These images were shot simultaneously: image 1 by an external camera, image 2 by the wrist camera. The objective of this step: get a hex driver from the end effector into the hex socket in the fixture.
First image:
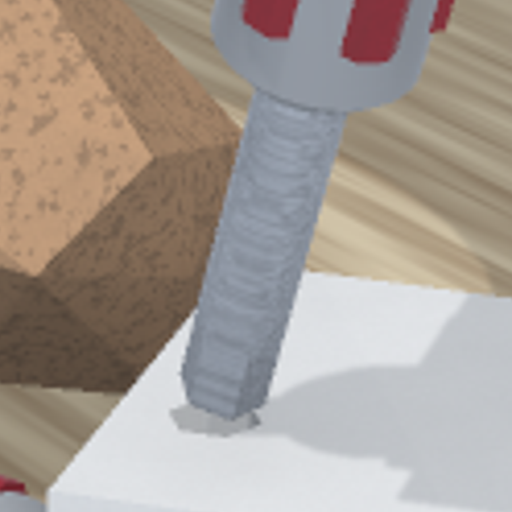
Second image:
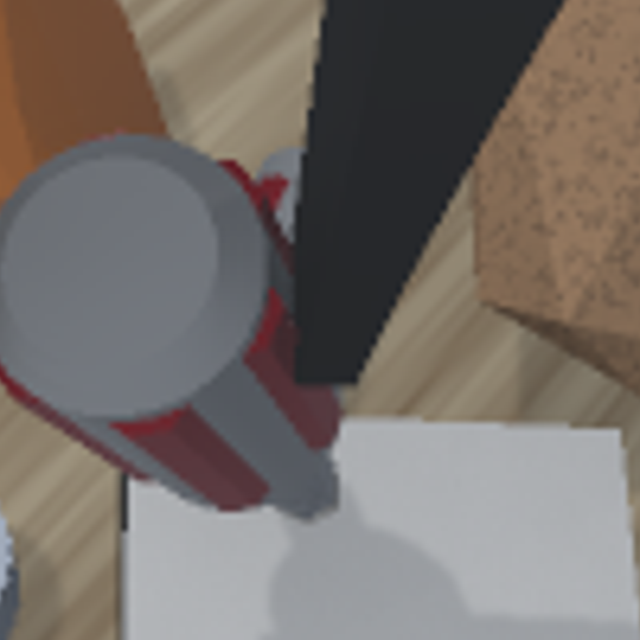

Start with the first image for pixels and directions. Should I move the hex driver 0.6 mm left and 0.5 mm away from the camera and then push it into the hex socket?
No. Tilt the hex driver's tail end 10 degrees left and 18 degrees away from the camera, pivoting on its tip. Then make that move, and guide it straight in.
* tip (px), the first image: x=221, y=393
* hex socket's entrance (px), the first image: x=215, y=417
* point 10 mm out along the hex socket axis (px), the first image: x=217, y=333
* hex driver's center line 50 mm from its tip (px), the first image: x=318, y=35
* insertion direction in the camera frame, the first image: [-0.05, 0.94, 0.34]
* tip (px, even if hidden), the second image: x=305, y=485
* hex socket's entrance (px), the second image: x=305, y=490
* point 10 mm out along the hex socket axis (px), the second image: x=313, y=457
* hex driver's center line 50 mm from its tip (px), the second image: x=233, y=402
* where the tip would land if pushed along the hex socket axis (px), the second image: x=302, y=494
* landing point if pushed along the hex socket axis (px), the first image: x=220, y=419
